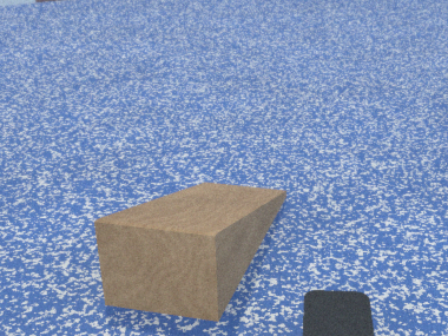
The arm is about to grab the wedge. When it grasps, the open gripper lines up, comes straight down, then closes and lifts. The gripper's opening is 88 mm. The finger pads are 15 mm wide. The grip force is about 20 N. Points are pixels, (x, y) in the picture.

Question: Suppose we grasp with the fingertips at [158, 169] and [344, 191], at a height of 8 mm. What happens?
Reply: The fingers miss it, and close on air.
